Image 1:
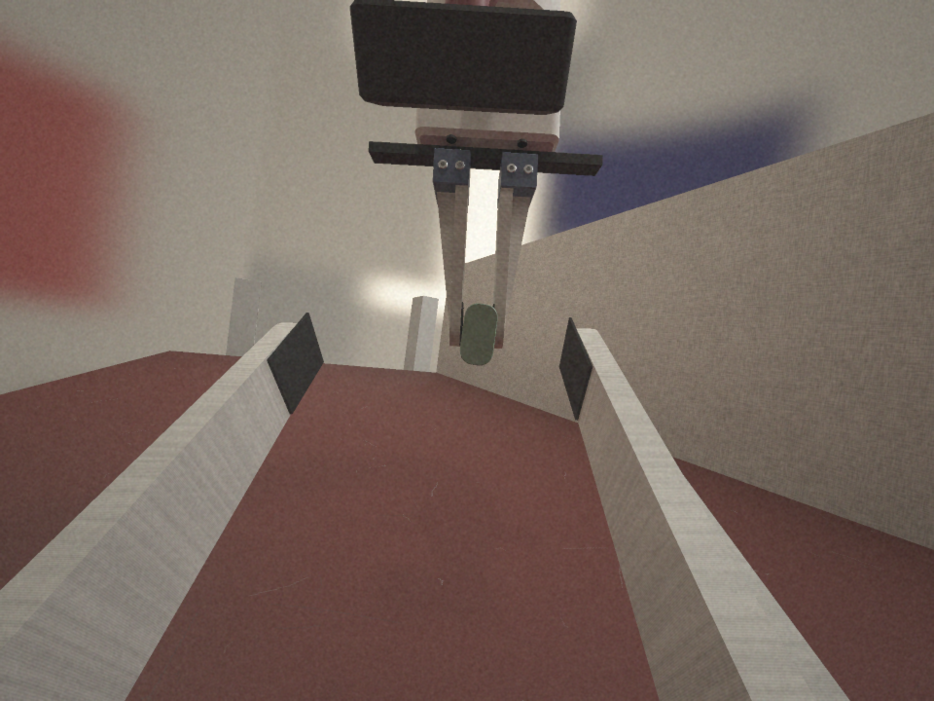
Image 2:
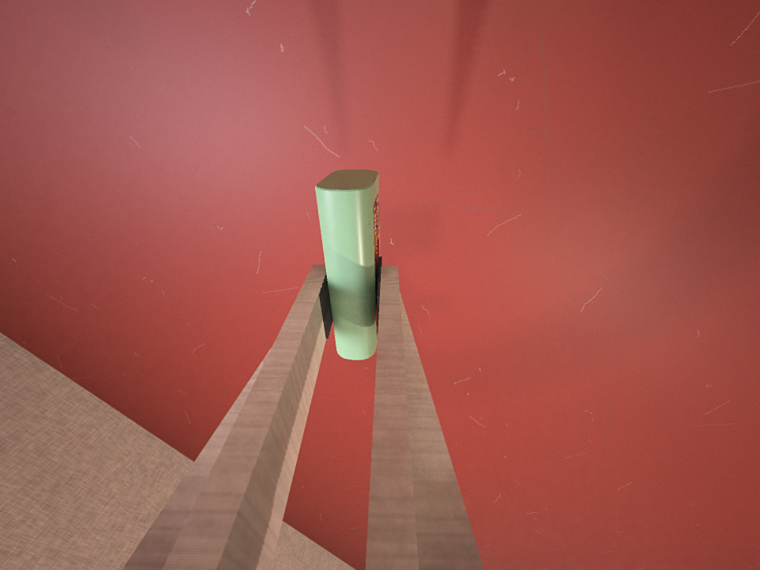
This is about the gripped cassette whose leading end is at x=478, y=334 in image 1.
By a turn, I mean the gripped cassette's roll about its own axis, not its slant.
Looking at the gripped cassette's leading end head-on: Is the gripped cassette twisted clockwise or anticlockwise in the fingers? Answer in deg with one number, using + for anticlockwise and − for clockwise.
-4
